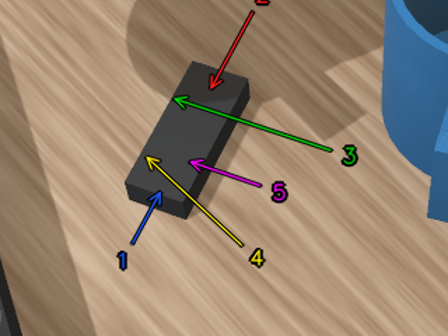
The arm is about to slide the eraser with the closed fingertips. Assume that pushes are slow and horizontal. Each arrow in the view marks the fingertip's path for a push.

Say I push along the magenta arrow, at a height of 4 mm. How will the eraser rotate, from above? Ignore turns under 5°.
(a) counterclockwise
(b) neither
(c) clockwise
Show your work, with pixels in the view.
The push goes from (260, 185) to (191, 161).
In the view, it goes mostly left.
The center of mass is at (189, 138).
The push's line passes below the center of mass.
Pushing left, below the center of mass, turns it clockwise.
Answer: c
